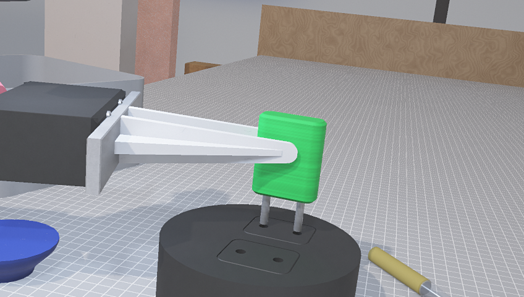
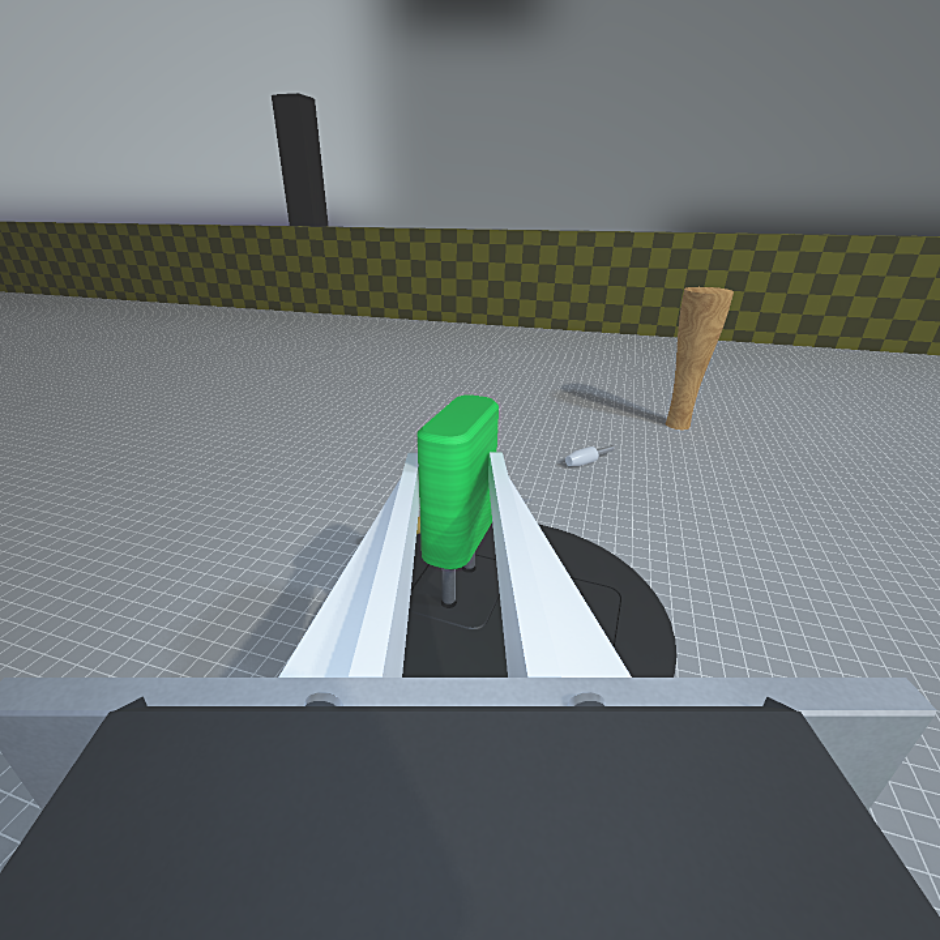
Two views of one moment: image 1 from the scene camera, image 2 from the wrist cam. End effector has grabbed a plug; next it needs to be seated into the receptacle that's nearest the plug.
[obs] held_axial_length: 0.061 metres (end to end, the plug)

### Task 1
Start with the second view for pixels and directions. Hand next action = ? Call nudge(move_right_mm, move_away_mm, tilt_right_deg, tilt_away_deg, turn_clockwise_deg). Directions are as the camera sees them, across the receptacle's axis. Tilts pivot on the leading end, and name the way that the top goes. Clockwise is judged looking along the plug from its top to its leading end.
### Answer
nudge(0.0, 0.1, 0, 0, 0)
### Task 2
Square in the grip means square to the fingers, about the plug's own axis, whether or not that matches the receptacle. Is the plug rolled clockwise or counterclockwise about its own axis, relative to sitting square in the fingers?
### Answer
clockwise
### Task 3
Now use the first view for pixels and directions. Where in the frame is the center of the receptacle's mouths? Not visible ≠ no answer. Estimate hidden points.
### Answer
(280, 229)
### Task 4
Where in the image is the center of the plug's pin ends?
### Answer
(280, 227)
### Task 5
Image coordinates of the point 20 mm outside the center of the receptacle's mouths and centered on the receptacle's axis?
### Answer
(284, 194)
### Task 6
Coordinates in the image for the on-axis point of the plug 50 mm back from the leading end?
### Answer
(290, 137)
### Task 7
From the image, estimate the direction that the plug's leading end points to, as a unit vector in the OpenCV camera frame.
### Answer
[-0.10, 0.96, 0.24]
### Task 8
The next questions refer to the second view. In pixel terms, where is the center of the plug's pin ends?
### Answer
(459, 582)
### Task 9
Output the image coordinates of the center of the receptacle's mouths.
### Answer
(459, 584)
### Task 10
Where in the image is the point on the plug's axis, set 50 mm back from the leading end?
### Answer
(460, 450)
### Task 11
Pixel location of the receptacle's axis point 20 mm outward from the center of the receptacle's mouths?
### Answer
(459, 536)
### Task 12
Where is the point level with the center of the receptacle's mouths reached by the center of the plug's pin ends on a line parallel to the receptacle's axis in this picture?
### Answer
(459, 584)
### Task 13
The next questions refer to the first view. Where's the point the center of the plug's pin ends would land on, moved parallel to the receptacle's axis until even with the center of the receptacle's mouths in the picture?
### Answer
(280, 229)
